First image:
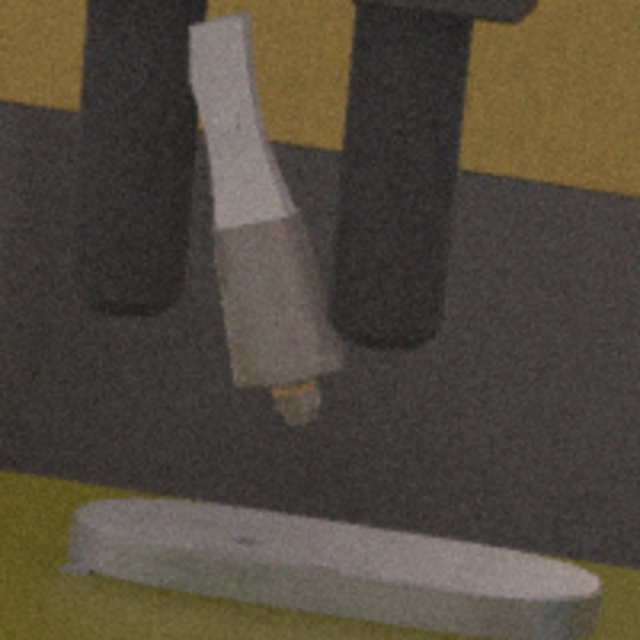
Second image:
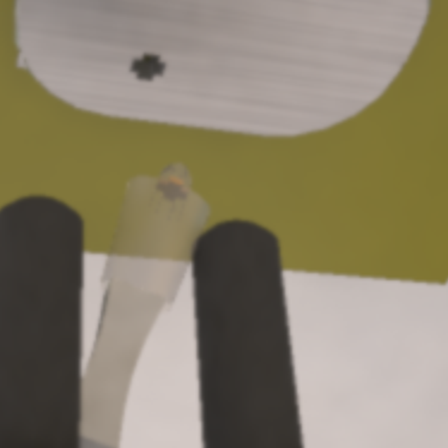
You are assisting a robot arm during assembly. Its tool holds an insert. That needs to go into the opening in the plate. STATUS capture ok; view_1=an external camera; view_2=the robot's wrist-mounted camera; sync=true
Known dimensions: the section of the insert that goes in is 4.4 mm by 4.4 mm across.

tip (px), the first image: [302, 422]
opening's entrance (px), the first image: [248, 541]
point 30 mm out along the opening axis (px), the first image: [286, 263]
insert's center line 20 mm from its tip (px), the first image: [259, 236]
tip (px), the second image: [179, 168]
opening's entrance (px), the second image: [148, 67]
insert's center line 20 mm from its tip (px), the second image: [139, 285]
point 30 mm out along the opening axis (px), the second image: [168, 225]
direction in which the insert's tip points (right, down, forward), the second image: [0.28, -0.77, 0.57]
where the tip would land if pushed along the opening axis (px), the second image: [169, 100]
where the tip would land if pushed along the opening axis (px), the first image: [284, 555]

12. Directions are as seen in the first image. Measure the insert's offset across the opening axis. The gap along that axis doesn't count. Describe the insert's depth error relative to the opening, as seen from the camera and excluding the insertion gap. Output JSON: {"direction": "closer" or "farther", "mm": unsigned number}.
{"direction": "closer", "mm": 6.4}

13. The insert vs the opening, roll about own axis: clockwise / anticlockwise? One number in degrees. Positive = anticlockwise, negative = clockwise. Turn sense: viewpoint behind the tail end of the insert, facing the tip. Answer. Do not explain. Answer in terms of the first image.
0

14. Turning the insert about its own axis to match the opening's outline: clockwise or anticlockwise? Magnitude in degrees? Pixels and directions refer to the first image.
0°

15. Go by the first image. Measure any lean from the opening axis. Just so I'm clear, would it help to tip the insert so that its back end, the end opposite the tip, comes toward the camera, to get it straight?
No

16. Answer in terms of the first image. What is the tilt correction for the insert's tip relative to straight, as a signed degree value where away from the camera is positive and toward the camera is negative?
-7°

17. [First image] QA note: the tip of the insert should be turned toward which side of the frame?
Left

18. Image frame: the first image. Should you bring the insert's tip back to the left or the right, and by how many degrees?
The left, 20°
